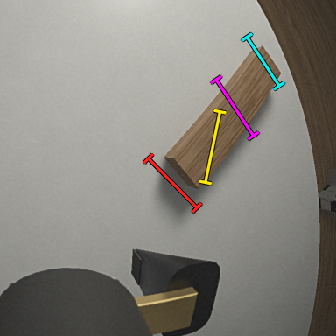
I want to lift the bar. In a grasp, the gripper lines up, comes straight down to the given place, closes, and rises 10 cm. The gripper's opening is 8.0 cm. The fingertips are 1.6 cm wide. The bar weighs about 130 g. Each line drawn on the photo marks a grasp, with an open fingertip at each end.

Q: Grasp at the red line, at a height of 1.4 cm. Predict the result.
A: The fingers miss it, and close on air.
